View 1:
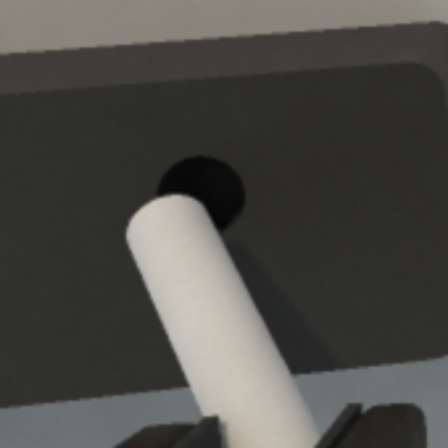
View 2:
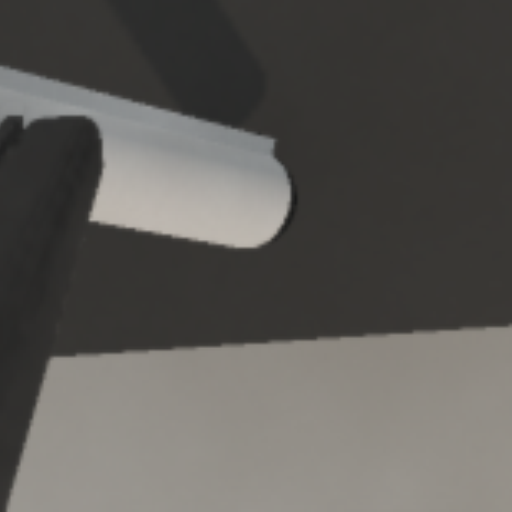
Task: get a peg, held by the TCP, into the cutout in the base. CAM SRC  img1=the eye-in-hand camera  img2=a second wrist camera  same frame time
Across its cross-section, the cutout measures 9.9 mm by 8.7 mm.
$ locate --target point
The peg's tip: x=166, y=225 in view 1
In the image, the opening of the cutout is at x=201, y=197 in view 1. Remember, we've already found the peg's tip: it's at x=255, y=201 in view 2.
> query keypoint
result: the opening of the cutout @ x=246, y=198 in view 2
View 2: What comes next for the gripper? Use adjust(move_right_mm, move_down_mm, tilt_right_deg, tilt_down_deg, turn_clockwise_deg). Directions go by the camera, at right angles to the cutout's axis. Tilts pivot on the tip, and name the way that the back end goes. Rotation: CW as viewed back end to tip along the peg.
adjust(-1.9, 1.4, 25, 20, -9)
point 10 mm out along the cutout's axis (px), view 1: x=177, y=221
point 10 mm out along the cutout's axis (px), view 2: x=221, y=231
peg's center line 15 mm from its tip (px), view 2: x=140, y=175
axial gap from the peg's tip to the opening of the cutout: 5.9 mm
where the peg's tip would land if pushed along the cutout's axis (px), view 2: x=269, y=182
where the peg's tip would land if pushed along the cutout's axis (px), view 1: x=181, y=210
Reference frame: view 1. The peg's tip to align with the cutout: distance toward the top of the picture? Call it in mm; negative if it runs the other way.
1.3
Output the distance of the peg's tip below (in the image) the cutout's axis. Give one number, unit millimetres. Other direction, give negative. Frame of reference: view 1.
1.3
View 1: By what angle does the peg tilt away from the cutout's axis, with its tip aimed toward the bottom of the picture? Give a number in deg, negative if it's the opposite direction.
-21
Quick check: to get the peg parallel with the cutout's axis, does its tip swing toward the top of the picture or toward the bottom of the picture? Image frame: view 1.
down
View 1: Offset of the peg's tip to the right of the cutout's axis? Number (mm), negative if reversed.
-2.0
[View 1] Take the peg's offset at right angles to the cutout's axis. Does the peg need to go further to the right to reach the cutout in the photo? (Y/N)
Y
